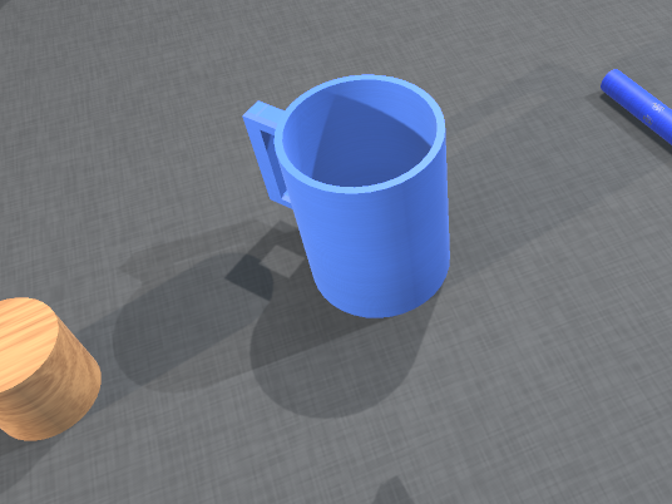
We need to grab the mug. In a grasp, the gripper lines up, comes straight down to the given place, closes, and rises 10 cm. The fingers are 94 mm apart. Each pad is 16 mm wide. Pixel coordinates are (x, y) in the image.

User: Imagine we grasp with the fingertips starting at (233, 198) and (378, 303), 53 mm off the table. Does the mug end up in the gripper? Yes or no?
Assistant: No
